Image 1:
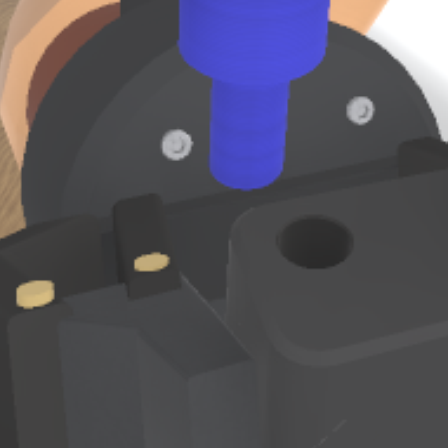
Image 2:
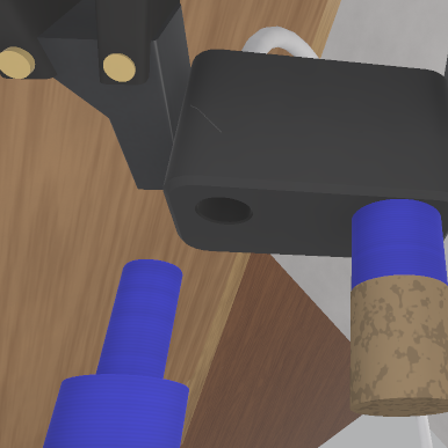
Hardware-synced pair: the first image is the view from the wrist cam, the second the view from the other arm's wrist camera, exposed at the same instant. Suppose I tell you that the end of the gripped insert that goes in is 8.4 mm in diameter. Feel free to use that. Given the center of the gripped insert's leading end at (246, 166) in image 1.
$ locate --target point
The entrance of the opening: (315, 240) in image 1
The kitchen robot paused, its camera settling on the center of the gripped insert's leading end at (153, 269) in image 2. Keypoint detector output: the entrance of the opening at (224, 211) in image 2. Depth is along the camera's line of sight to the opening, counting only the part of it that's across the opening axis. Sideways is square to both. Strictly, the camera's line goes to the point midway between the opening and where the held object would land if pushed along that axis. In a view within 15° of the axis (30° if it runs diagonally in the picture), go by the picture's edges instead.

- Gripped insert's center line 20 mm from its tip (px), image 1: (254, 16)
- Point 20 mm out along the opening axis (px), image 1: (328, 105)
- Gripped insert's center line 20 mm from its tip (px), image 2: (121, 415)
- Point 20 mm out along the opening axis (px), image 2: (205, 330)
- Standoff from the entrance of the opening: 11.7 mm
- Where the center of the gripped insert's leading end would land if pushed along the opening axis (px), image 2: (168, 202)
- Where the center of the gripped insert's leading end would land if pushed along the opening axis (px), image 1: (241, 244)

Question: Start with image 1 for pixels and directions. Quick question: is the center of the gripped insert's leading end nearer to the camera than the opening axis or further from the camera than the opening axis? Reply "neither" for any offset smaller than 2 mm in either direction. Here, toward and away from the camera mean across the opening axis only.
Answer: neither

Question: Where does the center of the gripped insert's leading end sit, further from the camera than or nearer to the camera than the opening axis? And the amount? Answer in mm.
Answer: Nearer, 1.2 mm
